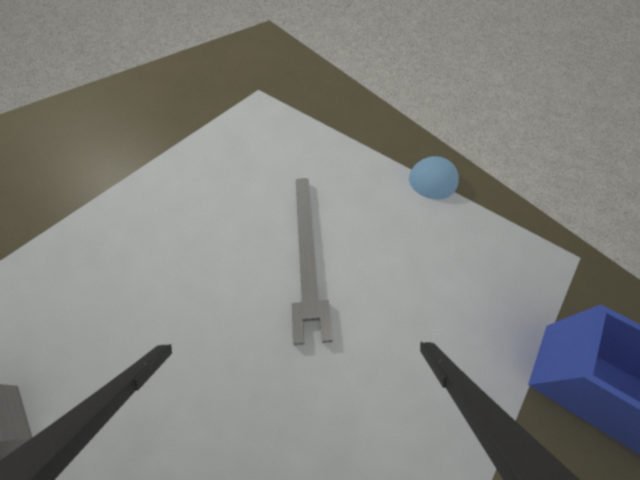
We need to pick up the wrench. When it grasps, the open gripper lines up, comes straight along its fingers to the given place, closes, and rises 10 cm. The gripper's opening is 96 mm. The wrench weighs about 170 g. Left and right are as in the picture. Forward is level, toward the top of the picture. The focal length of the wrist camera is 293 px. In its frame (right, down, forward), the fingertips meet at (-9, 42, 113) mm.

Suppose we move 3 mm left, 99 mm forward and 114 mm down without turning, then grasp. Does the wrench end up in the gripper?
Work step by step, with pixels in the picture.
Open fingertips: (253, 257) and (360, 256)
Their height above the table: 6 mm
Way in: clear.
The fingers overlap it by 4 mm from their tips.
Width at the pads: 13 mm
Once gripped, the pads press on it about 5° from head-on.
Weight: about 170 g
Center of mass: (307, 256)
The pads can hold that.
Answer: Yes
